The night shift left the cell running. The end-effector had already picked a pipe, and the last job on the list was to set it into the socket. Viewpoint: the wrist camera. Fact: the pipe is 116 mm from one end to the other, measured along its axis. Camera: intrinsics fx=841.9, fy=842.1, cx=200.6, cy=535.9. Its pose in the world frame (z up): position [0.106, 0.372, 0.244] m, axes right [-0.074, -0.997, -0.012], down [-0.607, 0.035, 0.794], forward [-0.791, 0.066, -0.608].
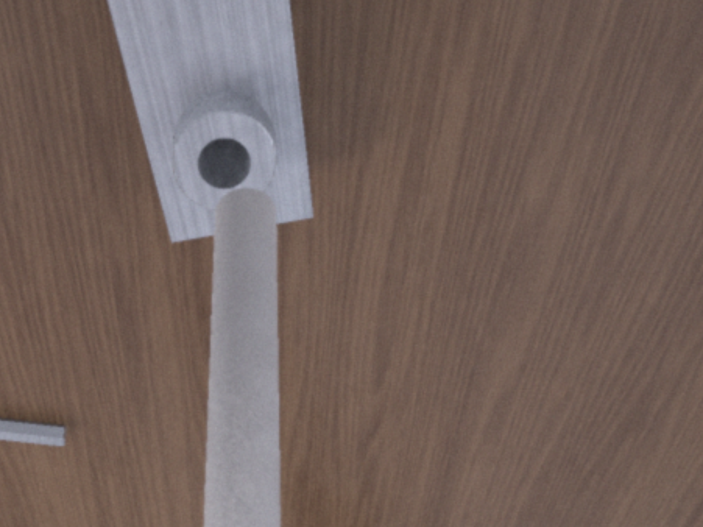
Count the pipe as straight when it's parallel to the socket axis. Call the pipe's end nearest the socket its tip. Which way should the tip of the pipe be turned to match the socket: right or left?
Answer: Left
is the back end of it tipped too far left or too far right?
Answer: left
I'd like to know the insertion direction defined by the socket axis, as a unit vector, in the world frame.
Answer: [0.00, 0.00, -1.00]
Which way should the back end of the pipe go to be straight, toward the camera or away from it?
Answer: Toward the camera, by 8°.
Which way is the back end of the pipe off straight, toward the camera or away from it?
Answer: Away from the camera, by 8°.
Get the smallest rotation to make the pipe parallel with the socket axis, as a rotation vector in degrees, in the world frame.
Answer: [2, 8, 0]
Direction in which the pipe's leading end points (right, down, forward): [0.03, -0.87, 0.48]
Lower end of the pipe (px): (245, 213)
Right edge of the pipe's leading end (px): (276, 212)
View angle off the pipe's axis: 40 degrees
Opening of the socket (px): (224, 164)
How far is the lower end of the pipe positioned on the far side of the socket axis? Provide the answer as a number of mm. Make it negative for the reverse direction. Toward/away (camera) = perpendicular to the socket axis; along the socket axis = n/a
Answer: -11.7
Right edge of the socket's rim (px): (251, 162)
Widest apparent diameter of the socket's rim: 54 px
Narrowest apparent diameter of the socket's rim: 51 px
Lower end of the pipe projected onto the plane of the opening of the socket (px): (242, 117)
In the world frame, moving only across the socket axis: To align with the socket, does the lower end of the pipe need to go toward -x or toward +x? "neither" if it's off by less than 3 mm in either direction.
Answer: -x
